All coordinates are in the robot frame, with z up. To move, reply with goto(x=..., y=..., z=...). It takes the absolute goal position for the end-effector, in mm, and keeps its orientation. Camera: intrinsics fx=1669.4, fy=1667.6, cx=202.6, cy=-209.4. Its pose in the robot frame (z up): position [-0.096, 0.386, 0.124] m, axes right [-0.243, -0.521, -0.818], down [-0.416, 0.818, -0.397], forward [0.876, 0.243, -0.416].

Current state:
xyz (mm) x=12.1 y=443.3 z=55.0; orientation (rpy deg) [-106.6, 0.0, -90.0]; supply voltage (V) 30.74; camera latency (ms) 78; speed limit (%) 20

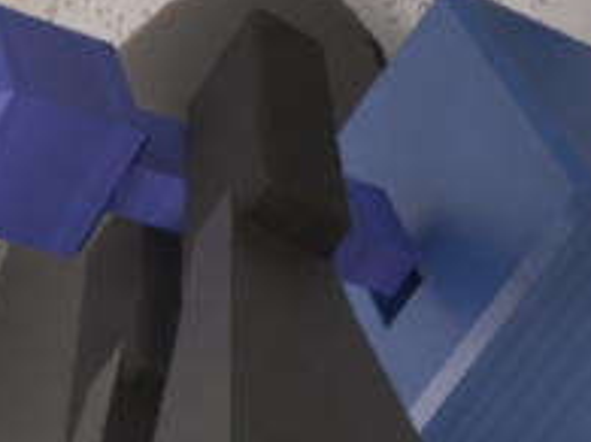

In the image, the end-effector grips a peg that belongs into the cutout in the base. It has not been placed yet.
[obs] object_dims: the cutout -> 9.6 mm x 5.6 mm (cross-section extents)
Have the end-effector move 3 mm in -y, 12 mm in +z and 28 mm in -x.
goto(x=-15.9, y=440.3, z=67.0)

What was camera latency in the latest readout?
78 ms

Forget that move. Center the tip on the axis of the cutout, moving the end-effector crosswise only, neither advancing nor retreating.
goto(x=13.5, y=446.5, z=55.0)
